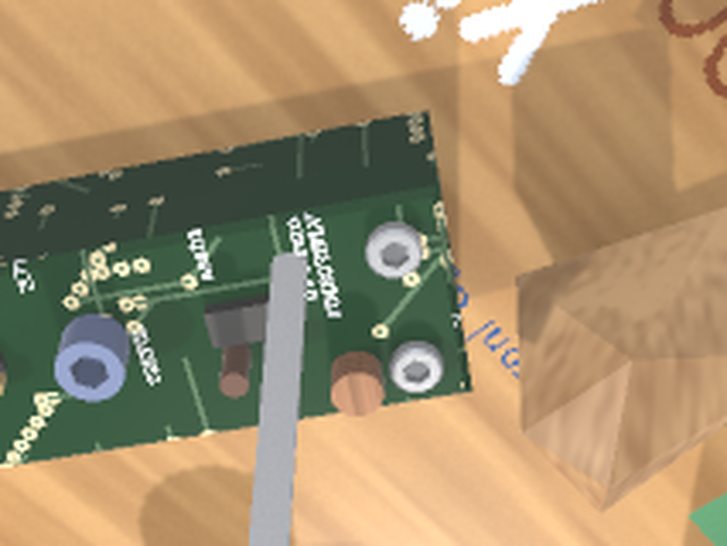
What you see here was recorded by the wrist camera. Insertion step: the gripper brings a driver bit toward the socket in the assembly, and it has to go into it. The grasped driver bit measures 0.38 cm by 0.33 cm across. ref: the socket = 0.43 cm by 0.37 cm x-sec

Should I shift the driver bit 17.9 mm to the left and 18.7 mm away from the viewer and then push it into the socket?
No. Tilt the driver bit's rear end 22° toward the viewer, pivoting on its tip. Twist it 12° anticlockwise, as seen from its rear end. Then make that move, and push it straight in.
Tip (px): (290, 262)
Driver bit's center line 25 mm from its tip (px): (273, 494)
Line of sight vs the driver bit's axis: 51°
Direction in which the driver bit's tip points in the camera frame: [0.05, -0.86, 0.51]
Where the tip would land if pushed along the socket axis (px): (291, 243)
